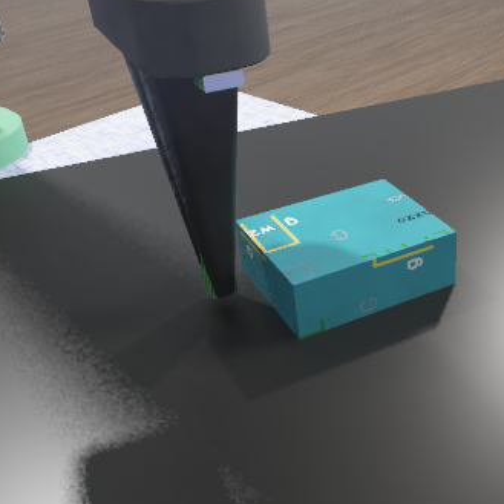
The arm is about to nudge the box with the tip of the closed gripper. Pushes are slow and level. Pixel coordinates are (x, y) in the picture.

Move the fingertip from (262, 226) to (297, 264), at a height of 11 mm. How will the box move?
It slides, and turns counterclockwise by about 25° (seen from above).
